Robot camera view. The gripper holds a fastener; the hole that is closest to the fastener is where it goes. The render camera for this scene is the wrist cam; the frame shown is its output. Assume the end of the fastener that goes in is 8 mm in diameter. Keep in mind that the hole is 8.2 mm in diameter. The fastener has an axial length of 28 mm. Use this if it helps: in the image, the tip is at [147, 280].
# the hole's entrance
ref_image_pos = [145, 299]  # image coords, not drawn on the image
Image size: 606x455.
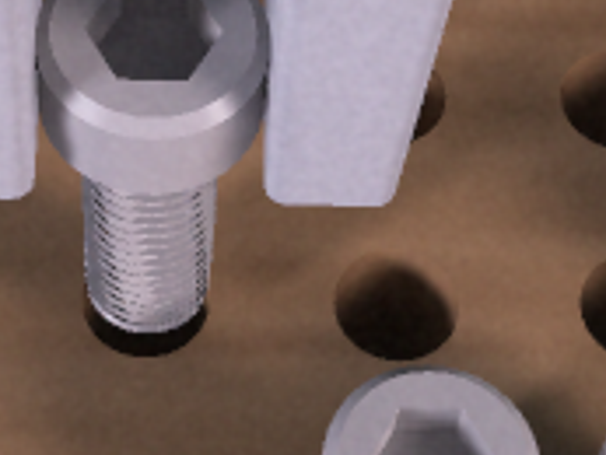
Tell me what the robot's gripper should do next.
It's lined up and straight, so slide it straight in.

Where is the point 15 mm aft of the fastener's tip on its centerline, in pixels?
[150, 159]

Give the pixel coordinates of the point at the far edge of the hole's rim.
[147, 244]

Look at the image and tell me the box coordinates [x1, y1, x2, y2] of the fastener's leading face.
[87, 227, 207, 334]

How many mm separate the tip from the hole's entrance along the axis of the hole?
2.7 mm

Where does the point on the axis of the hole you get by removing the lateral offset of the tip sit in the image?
[146, 280]

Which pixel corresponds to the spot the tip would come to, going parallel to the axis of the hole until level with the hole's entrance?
[147, 299]
